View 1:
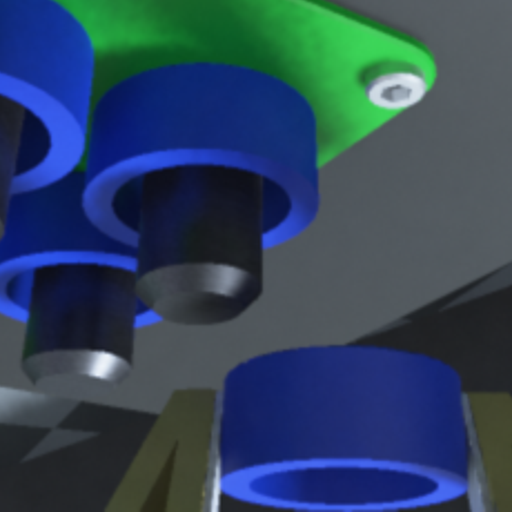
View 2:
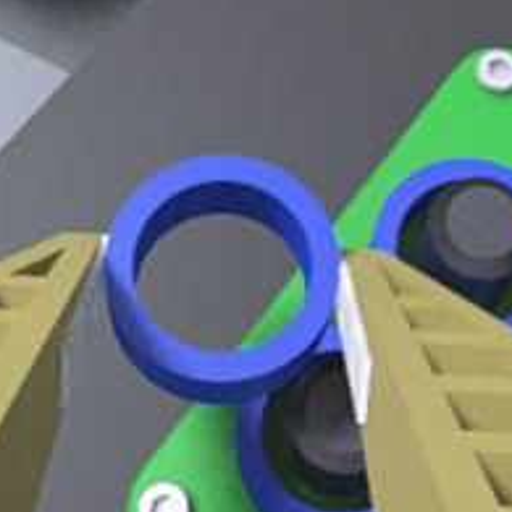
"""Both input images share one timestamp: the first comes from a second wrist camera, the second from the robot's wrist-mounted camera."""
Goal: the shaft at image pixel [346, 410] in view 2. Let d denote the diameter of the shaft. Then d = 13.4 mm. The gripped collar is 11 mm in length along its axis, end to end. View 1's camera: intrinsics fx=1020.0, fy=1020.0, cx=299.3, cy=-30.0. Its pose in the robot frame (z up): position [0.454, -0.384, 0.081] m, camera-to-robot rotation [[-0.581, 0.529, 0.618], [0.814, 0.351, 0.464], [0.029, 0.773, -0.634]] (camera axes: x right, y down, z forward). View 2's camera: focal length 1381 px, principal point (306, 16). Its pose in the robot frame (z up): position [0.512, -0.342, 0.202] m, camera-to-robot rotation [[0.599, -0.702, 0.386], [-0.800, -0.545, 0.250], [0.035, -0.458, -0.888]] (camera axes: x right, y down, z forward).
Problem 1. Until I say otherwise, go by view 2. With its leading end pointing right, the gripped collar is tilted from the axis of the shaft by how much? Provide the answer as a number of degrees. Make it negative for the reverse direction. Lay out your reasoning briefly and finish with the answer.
Leading end at (220, 293)
10 mm back along its center line: (222, 265)
If it were straight, that would be at (218, 268)
The difference has a component of 3.6 px right
At about 9.1 px/mm, that's 3.6 / 9.1 = 0.4 mm
Its rear end leans asin(0.4 / 10) = 2° that way, so its leading end points left
Answer: -2
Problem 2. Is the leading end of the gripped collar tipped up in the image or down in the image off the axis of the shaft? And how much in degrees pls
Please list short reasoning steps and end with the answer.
Leading end at (220, 293)
10 mm back along its center line: (222, 265)
If it were straight, that would be at (218, 268)
The difference has a component of 3.2 px up in the image
At about 8.79 px/mm, that's 3.2 / 8.79 = 0.4 mm
Its rear end leans asin(0.4 / 10) = 2° that way, so its leading end points down in the image
Answer: down, 2 degrees
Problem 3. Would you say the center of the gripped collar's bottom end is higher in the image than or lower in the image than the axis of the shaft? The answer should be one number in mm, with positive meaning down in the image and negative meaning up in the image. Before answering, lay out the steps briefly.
Leading end at (220, 293), shaft at (346, 410)
Gap along the axis ≈ 3.9 mm
Pushed straight on, it lands at (221, 302)
Its miss has a component of 106.8 px up in the image
Scale that way ≈ 8.52 px/mm
Offset = 106.8 / 8.52 = 12.5 mm
Answer: -12.5
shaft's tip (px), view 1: (198, 308)
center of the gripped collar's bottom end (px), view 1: (341, 381)
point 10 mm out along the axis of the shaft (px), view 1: (194, 409)
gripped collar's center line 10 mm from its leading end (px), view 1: (343, 480)
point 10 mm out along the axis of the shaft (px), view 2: (352, 392)
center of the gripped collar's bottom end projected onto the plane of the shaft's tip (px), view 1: (340, 345)
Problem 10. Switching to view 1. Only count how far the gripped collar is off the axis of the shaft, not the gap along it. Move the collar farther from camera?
No
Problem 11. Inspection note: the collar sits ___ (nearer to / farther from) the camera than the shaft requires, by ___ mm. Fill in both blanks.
Farther from, 11.9 mm
